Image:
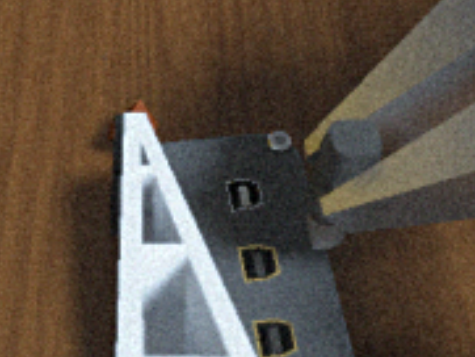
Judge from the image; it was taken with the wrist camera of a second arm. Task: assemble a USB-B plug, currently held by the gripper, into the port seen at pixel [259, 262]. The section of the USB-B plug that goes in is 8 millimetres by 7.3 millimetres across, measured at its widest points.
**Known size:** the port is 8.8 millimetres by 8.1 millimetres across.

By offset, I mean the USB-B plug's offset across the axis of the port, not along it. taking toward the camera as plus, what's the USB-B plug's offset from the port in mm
-5.2 mm
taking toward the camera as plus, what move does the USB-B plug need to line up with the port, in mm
+5.2 mm
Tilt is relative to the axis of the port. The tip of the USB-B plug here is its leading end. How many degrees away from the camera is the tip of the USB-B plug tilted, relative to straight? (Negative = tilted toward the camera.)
-3.0°
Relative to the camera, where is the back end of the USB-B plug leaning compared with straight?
Away from the camera
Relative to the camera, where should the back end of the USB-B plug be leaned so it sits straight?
Toward the camera
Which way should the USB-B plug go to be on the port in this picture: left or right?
left
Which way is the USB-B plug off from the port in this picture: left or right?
right
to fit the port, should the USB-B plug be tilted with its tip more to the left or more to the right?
right
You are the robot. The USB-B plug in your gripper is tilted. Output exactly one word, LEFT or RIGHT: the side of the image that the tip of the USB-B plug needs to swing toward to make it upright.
RIGHT
